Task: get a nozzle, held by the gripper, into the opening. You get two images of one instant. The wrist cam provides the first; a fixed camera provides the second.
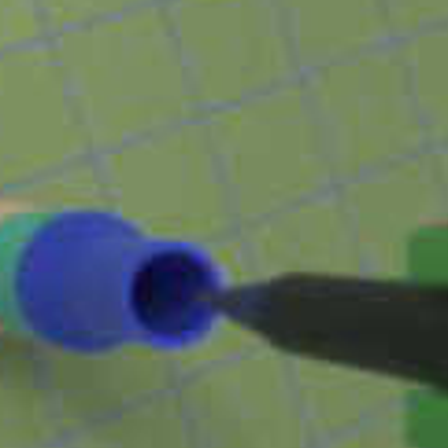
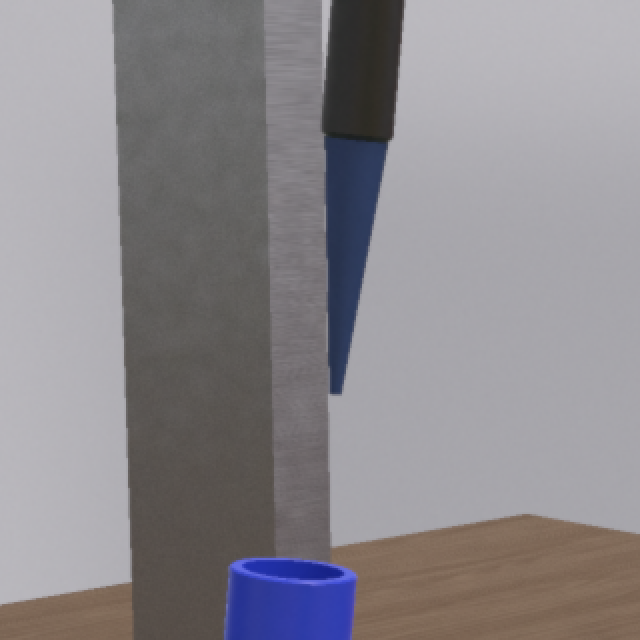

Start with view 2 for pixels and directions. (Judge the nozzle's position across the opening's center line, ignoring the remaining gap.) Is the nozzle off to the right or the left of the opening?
It's off to the right.
